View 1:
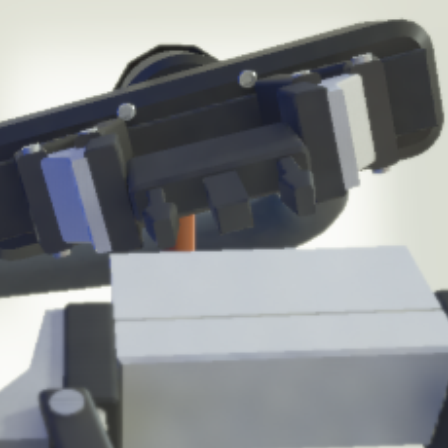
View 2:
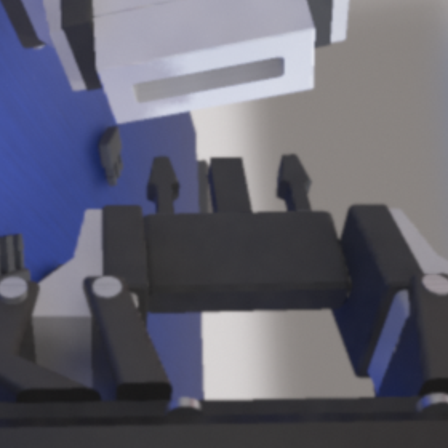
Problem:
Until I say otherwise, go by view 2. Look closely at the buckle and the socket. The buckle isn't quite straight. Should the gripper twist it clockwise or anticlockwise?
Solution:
anticlockwise
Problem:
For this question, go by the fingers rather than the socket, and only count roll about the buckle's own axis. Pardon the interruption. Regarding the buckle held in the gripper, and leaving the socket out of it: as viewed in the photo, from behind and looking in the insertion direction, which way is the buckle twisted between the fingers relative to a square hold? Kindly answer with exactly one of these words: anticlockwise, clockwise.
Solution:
anticlockwise
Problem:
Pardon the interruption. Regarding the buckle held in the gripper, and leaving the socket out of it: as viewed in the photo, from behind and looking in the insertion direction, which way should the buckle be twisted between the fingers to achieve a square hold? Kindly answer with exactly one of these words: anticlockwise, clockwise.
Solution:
clockwise
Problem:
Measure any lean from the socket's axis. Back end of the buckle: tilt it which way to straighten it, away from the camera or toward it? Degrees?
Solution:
Away from the camera, 9°
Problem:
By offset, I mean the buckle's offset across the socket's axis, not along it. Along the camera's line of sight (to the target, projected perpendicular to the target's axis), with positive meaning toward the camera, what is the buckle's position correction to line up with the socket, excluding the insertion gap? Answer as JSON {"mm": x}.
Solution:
{"mm": 1.5}
